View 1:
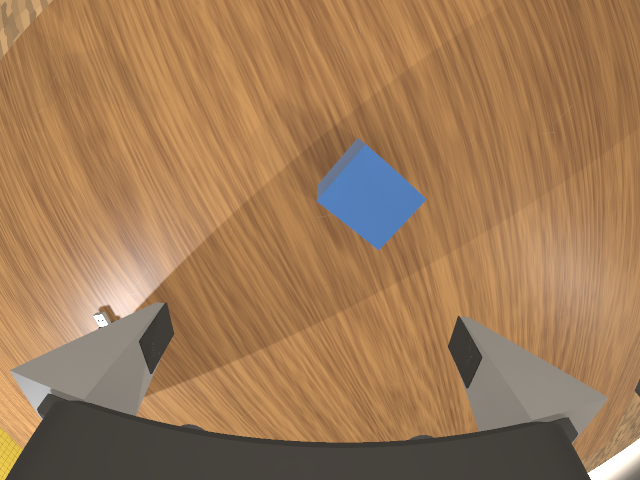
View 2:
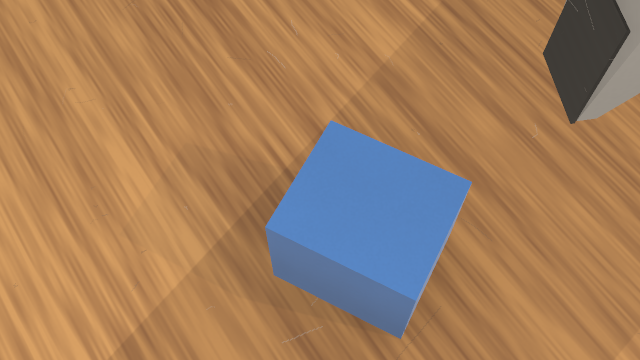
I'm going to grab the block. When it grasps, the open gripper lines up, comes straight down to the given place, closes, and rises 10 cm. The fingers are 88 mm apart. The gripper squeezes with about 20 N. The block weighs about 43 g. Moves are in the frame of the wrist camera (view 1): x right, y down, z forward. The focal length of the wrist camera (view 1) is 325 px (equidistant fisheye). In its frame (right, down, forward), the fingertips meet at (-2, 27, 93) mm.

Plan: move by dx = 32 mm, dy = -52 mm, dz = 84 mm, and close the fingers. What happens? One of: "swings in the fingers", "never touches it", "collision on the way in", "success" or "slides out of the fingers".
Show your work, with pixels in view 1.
Open fingertips: (292, 190) and (446, 199)
Their height above the table: 8 mm
Way in: clear.
The fingers overlap it by 25 mm from their tips.
Width at the pads: 52 mm
Once gripped, the pads press on it about 10° from head-on.
Weight: about 43 g
Center of mass: (368, 191), 4 mm horizontally from the middle of where it's gripped
The pads can hold that.
Answer: success

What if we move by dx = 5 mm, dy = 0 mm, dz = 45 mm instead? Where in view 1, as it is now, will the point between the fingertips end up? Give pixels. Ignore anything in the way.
(325, 301)

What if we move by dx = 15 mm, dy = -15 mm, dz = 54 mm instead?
(346, 266)

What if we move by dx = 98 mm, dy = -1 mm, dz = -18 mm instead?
(609, 318)

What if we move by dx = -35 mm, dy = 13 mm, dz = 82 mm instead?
(252, 311)

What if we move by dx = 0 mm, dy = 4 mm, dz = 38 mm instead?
(313, 313)

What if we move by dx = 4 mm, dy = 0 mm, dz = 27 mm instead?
(323, 311)

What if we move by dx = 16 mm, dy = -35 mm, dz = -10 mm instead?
(373, 208)

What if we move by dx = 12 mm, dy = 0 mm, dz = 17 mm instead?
(348, 317)
